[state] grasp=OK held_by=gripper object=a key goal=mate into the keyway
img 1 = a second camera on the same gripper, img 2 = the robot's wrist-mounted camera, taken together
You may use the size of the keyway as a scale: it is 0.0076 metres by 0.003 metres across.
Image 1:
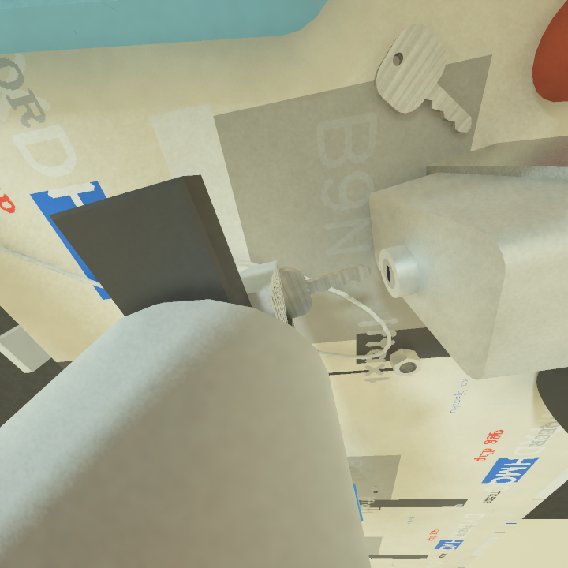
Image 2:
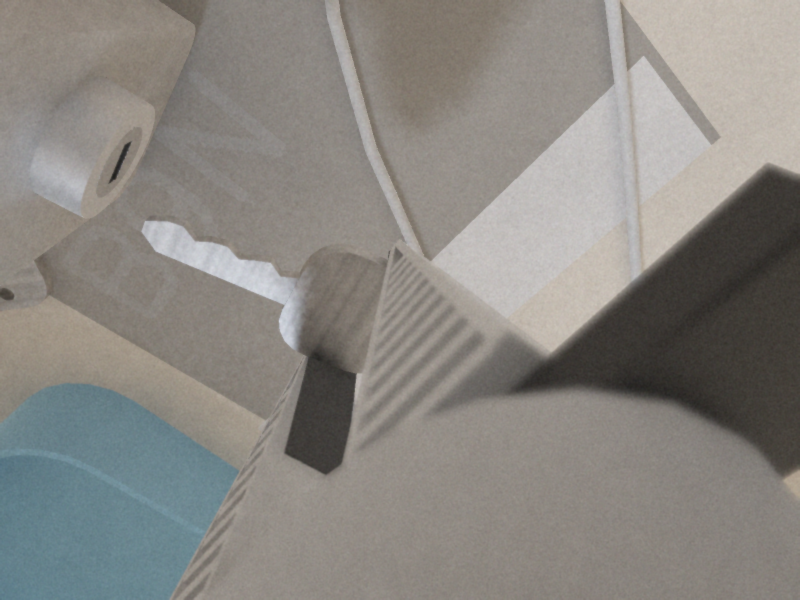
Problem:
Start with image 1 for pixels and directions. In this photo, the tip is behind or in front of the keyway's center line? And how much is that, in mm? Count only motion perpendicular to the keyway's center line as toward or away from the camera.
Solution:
6 mm in front
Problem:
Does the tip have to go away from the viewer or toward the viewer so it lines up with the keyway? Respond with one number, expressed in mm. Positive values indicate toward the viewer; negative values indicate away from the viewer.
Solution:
-6
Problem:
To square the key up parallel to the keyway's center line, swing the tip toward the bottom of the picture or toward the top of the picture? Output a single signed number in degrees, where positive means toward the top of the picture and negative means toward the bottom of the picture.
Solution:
-2
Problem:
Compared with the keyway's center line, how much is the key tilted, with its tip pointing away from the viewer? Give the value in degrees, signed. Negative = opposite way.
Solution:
-5
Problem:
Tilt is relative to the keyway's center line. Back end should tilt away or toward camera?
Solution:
toward
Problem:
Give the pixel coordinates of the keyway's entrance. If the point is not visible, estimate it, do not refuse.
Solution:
(388, 273)
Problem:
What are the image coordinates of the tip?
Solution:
(370, 270)
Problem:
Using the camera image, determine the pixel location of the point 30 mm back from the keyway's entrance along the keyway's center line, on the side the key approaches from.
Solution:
(317, 290)
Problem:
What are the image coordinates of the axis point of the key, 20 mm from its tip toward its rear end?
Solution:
(321, 284)
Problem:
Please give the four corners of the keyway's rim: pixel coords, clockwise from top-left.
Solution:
(386, 264), (389, 267), (390, 283), (387, 279)
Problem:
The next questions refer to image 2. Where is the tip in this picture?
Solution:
(145, 223)
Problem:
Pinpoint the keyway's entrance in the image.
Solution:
(119, 162)
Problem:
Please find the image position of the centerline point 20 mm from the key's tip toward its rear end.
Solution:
(262, 273)
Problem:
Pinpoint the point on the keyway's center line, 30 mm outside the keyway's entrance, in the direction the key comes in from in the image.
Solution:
(287, 255)
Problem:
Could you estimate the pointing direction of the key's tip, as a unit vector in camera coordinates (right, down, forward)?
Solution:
[-0.86, -0.40, -0.31]
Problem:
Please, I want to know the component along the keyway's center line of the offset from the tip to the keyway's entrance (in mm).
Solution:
8
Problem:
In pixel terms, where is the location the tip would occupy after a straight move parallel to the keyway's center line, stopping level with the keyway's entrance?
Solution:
(97, 197)
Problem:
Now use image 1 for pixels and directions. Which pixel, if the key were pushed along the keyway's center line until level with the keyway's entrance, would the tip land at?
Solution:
(391, 265)
